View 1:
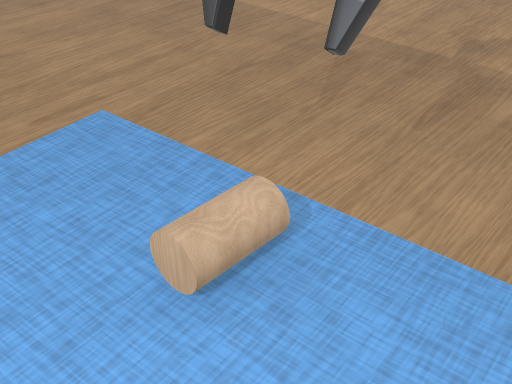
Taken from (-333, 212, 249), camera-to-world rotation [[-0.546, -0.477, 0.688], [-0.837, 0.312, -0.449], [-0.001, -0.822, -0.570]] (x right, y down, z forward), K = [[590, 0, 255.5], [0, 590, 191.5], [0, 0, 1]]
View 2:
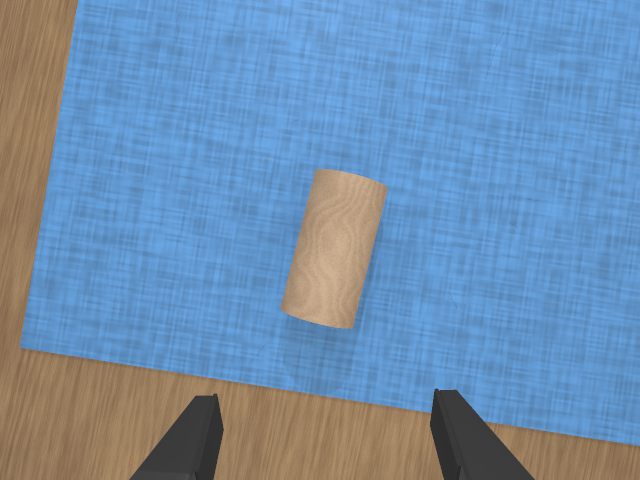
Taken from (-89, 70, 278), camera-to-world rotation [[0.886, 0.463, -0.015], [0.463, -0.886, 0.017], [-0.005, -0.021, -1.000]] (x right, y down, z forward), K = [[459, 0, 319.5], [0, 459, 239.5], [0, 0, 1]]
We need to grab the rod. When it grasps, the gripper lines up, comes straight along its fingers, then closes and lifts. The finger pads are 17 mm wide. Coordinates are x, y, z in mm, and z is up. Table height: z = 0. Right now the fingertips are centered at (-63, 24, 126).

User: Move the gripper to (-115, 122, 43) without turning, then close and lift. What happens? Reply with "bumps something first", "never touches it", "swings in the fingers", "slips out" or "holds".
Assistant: never touches it

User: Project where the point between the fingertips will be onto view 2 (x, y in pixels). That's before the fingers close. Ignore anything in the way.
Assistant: (323, 135)

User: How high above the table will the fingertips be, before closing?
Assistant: 43 mm
